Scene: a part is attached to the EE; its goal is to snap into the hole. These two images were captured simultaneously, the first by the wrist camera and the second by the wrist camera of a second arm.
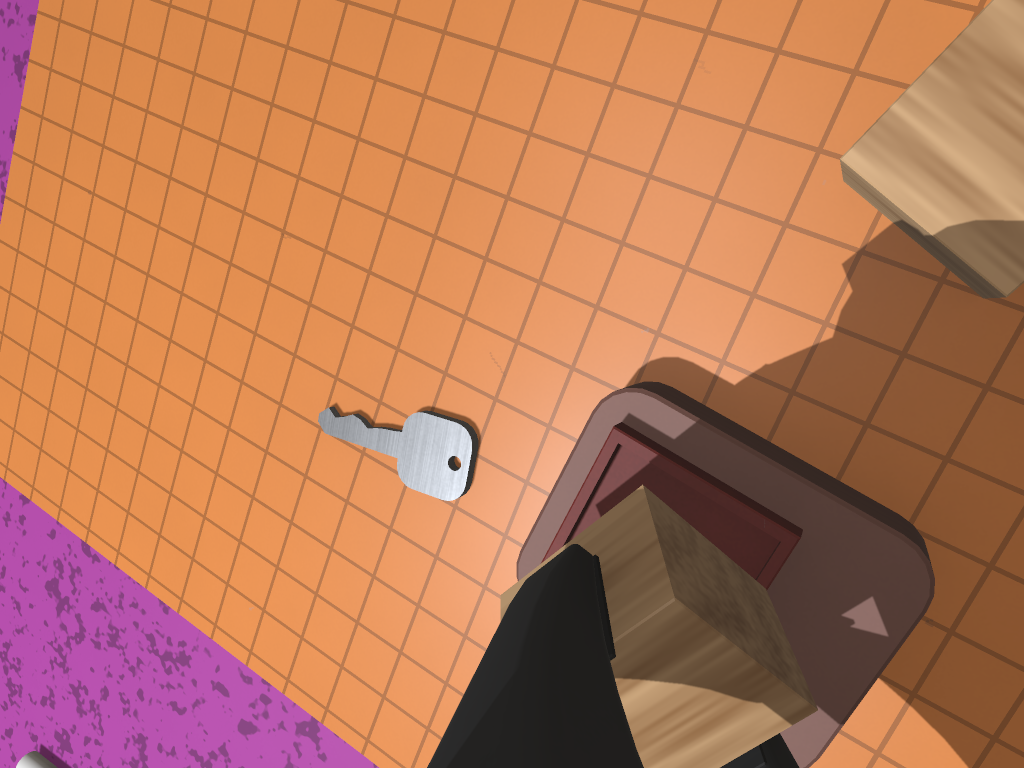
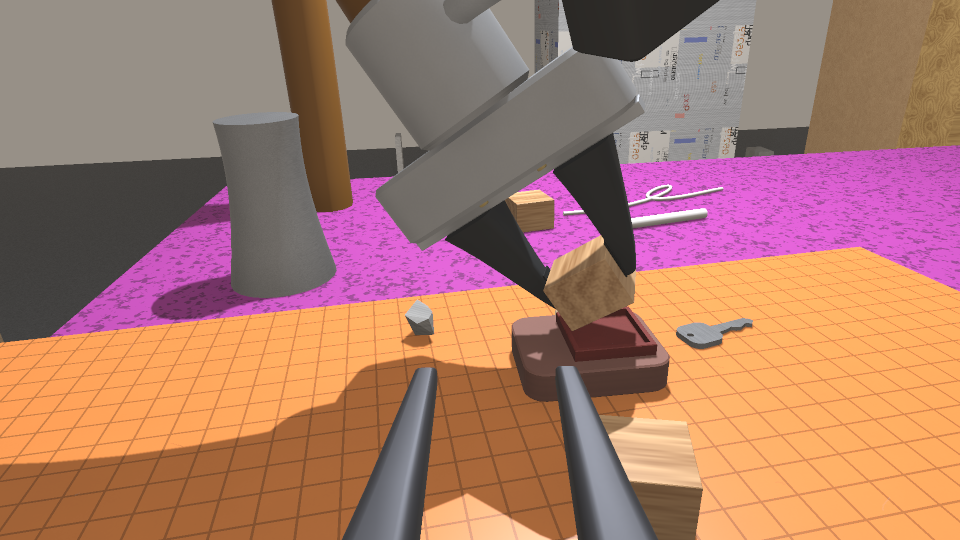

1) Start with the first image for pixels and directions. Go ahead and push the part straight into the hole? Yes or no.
No. Swing the part's rear end 24 degrees left and 23 degrees toward the top of the picture, pivoting on its leading end. Turn it 22 degrees counterclockwise, as seen from its rear end. Then slide it straight in.
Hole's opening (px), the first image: [653, 563]
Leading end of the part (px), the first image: [633, 590]
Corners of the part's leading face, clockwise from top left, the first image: [500, 593], [642, 483], [765, 587], [625, 681]
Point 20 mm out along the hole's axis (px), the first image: [626, 597]
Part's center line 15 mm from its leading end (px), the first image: [647, 654]
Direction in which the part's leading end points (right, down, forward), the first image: [-0.02, -0.49, 0.87]
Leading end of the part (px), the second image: [605, 300]
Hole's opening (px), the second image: [603, 327]
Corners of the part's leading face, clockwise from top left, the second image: [580, 297], [636, 270], [634, 302], [572, 331]
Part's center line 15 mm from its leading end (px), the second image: [589, 277]
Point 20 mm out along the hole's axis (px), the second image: [605, 293]
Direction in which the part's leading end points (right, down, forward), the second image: [0.58, 0.79, 0.22]
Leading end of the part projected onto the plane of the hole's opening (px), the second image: [603, 327]
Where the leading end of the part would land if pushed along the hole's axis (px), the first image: [654, 564]
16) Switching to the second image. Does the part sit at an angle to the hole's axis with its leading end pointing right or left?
Right
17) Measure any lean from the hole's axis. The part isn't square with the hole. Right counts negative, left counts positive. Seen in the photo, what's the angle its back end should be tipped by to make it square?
-34°
